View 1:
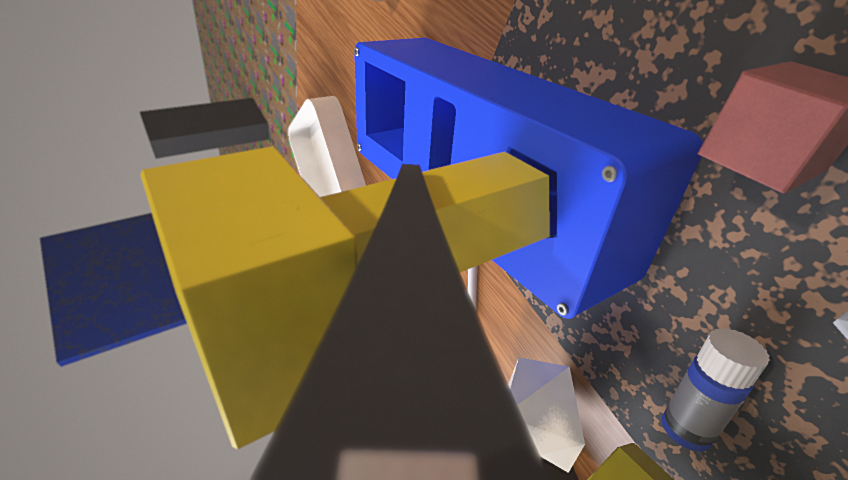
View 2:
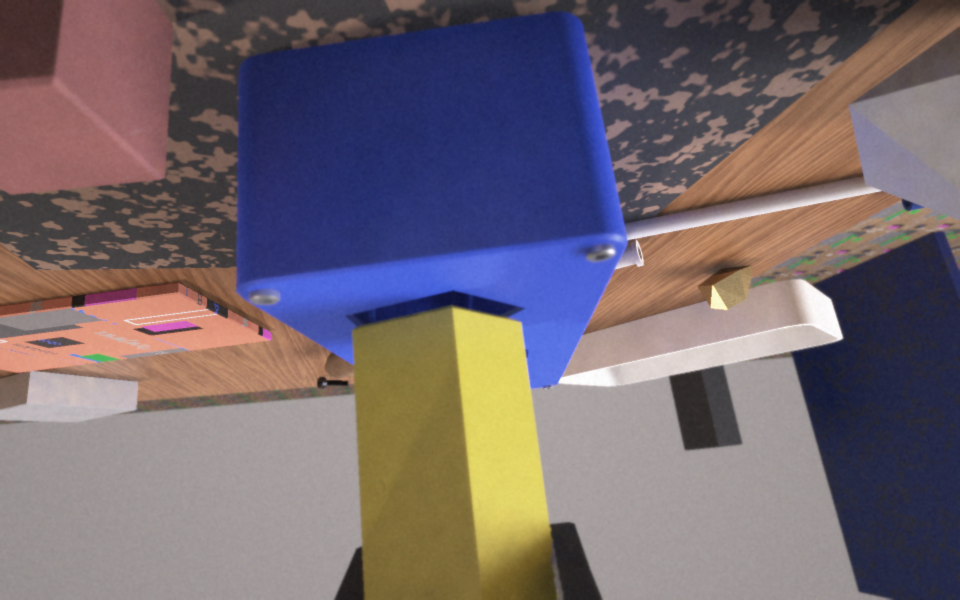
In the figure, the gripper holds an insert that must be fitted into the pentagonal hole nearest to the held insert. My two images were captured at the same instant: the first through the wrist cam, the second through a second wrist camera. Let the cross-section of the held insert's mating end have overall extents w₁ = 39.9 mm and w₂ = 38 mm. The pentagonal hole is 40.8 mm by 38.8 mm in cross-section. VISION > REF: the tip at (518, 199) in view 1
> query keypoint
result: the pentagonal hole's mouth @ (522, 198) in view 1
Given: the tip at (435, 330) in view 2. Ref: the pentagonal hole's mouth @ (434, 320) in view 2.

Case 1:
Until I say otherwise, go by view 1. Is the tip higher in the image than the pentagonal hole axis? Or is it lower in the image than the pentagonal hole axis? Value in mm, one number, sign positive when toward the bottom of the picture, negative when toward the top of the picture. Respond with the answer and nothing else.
0
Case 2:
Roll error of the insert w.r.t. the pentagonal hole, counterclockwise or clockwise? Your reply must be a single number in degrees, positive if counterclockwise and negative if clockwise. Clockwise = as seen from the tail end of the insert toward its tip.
0
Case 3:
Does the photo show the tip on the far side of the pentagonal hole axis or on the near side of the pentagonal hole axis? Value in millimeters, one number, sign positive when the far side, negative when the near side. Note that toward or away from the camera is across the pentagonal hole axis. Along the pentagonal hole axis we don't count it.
0
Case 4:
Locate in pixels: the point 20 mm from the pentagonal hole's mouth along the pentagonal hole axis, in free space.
(487, 209)
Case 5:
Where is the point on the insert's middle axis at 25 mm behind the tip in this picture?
(472, 214)
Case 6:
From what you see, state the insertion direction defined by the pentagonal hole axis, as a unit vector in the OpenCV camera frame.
[0.83, -0.29, 0.47]
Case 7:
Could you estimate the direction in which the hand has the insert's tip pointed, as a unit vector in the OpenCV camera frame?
[0.83, -0.28, 0.48]
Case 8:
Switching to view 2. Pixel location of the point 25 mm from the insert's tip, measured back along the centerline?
(444, 435)
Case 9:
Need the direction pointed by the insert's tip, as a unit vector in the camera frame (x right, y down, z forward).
[-0.11, -0.95, 0.29]
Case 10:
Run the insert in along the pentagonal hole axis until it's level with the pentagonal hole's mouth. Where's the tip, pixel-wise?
(434, 319)
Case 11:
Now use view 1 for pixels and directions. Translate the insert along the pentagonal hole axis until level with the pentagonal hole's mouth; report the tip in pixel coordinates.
(523, 198)
